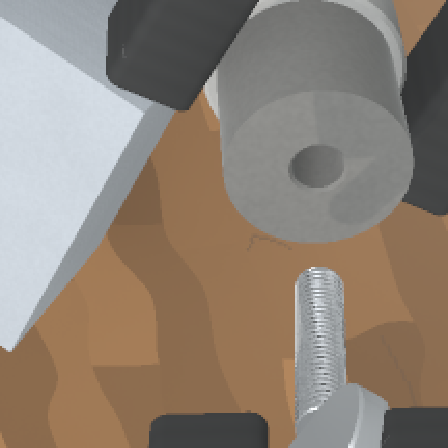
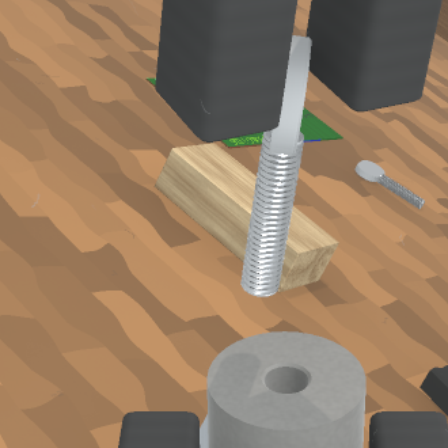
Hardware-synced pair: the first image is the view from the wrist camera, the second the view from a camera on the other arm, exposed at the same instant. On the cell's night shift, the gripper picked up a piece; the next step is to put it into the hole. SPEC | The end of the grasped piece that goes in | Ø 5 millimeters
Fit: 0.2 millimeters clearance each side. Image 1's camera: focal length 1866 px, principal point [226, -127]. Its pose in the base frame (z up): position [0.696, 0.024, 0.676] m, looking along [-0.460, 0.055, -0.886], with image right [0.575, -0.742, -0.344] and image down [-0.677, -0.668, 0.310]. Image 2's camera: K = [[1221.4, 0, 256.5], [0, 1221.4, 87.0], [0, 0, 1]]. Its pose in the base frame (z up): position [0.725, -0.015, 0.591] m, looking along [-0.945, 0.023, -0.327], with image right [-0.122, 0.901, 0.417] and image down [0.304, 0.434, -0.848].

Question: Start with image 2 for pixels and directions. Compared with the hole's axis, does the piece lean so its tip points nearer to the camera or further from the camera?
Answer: Further
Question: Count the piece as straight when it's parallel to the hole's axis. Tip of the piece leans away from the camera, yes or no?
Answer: Yes
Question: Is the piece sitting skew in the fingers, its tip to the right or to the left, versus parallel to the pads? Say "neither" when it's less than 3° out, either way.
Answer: neither
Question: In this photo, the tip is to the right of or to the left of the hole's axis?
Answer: Left
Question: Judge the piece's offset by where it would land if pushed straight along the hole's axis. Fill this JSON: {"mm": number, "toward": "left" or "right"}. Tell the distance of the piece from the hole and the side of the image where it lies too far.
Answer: {"mm": 3.4, "toward": "left"}
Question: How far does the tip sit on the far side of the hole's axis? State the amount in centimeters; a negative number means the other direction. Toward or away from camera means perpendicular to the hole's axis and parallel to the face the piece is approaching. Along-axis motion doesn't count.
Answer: +0.73
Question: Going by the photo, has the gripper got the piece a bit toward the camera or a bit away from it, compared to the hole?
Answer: A bit away from the camera, 7.3 mm.
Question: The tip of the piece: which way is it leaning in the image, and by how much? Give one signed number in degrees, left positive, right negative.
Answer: 7°
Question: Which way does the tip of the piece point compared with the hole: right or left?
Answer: Left
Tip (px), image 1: [318, 286]
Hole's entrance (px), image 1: [318, 168]
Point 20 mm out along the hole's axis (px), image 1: [337, 302]
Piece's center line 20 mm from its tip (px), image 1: [321, 414]
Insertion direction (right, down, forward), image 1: [-0.05, -0.49, 0.87]
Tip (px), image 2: [259, 285]
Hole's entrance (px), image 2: [286, 377]
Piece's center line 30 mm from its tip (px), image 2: [293, 76]
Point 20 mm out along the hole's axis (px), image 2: [288, 237]
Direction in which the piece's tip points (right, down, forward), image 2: [-0.13, 0.88, 0.46]
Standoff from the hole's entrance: 0.86 cm
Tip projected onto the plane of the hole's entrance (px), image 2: [259, 342]
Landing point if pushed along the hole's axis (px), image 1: [311, 230]
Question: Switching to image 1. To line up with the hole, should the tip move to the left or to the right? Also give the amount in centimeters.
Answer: Right, 0.16 cm
